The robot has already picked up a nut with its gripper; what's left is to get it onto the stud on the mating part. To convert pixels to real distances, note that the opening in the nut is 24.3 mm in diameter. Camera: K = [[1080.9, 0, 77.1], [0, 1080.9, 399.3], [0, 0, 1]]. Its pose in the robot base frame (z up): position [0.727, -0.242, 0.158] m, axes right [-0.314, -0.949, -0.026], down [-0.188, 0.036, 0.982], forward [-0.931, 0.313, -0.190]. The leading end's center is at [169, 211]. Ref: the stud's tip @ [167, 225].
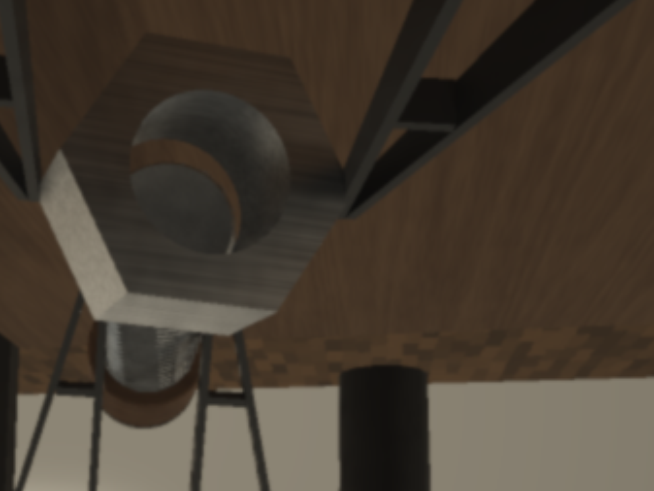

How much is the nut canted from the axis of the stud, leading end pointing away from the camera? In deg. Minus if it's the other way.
1
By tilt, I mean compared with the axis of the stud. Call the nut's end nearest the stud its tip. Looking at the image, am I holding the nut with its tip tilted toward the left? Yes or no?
Yes
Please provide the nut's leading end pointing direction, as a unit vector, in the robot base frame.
[-0.86, 0.51, -0.07]
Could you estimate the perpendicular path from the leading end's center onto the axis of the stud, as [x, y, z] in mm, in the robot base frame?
[0.0, 0.0, 0.1]
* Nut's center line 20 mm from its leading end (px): [210, 172]
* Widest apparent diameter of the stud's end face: 130 px
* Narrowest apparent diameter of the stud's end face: 123 px
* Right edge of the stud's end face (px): [231, 235]
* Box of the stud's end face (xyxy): [102, 164, 232, 287]
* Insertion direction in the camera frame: [0.03, 0.18, 0.98]
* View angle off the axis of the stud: 20°
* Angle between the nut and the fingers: 16°
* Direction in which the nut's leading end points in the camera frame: [-0.21, 0.11, 0.97]
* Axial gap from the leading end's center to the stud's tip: 6.4 mm
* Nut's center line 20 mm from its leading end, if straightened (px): [177, 162]
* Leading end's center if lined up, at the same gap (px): [169, 211]
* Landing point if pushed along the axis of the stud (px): [167, 224]
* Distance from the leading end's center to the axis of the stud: 0.1 mm
